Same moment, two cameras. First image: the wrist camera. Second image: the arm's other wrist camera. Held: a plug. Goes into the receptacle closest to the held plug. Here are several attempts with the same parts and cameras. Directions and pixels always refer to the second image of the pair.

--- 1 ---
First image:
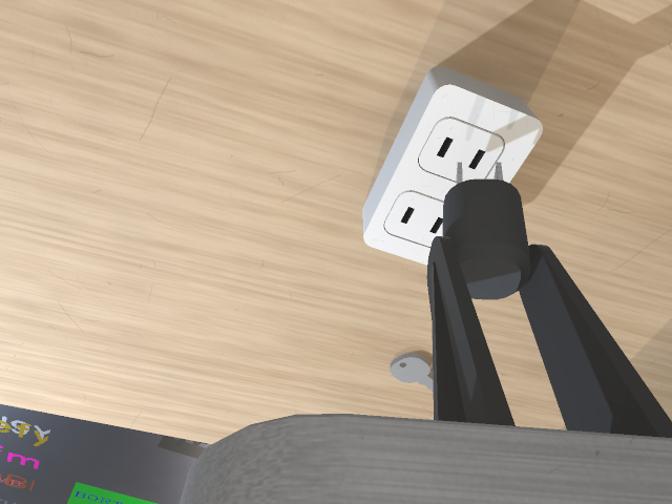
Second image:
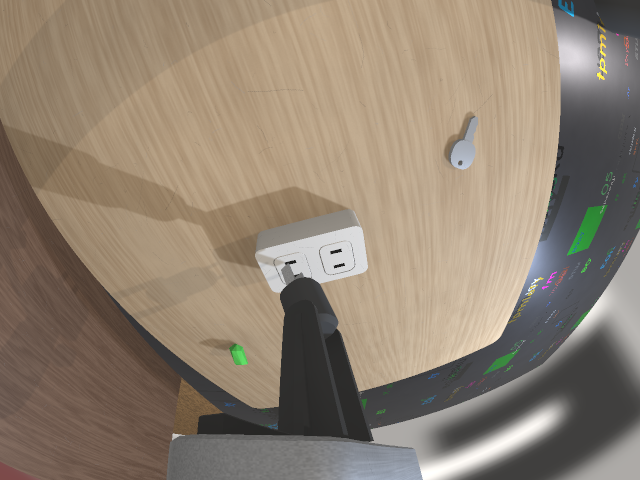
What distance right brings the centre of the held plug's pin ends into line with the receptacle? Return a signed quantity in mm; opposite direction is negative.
1.0
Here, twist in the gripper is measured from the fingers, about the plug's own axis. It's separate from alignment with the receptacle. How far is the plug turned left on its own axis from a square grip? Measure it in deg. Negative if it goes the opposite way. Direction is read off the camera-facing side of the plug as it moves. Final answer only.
11
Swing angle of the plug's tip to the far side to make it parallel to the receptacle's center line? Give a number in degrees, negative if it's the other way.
0
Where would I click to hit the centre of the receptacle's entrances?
(293, 269)
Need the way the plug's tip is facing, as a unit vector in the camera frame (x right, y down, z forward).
[-0.33, -0.55, 0.77]

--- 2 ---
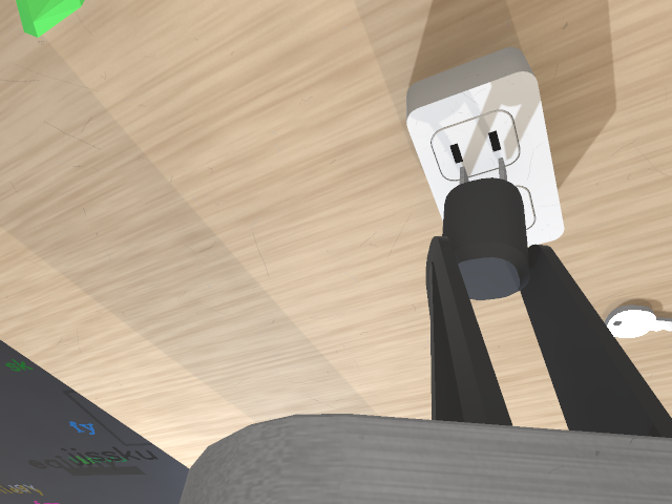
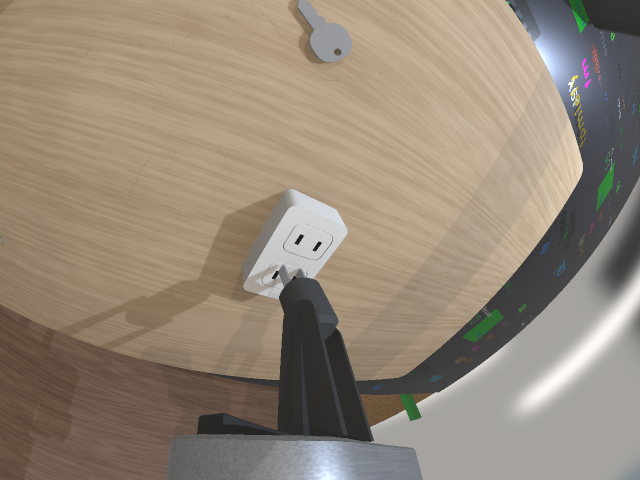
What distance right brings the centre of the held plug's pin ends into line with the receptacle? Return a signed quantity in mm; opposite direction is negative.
-4.5
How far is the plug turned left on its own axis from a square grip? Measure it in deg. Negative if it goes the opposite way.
29
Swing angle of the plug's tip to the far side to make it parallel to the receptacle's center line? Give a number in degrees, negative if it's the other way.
1
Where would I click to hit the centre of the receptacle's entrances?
(284, 277)
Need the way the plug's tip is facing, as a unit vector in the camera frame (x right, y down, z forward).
[-0.35, -0.57, 0.74]

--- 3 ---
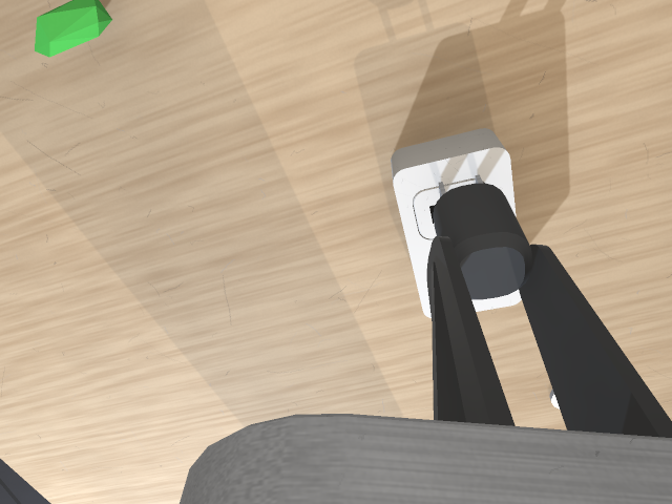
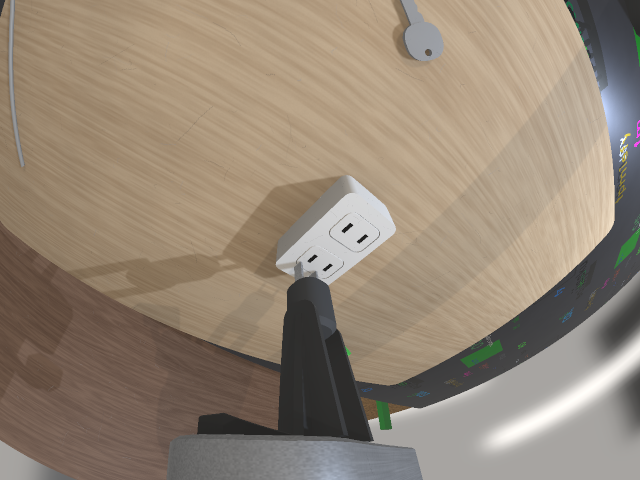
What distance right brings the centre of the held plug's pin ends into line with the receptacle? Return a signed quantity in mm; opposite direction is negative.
9.2
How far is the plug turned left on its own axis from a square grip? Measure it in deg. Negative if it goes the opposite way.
18
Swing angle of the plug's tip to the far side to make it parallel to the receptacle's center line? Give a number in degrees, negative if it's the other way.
-4
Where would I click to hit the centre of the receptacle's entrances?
(320, 263)
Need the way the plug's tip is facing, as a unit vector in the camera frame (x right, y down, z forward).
[-0.10, -0.58, 0.80]

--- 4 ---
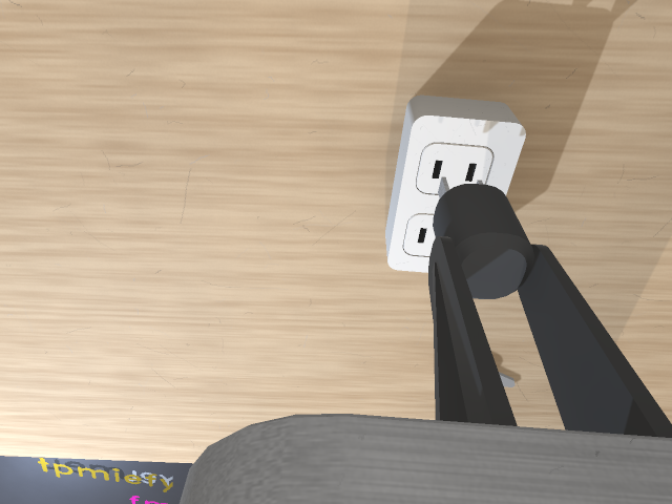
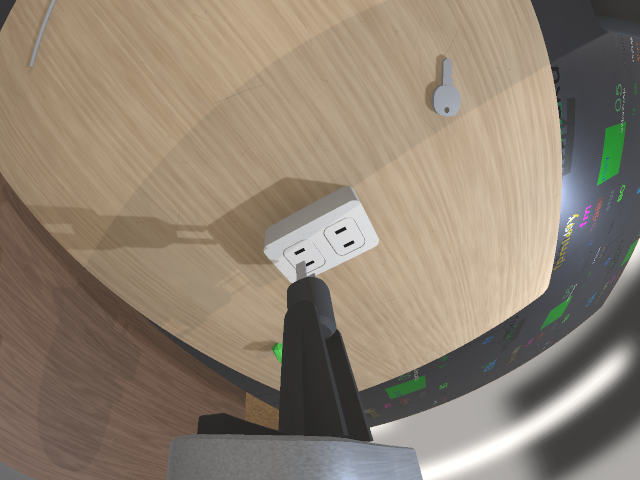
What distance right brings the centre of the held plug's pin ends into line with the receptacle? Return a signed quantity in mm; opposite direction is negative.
0.0
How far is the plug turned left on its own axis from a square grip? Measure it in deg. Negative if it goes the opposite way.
0
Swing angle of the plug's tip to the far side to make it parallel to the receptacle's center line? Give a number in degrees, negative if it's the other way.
0
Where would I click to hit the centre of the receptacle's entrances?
(304, 257)
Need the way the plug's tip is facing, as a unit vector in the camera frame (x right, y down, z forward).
[-0.10, -0.58, 0.80]
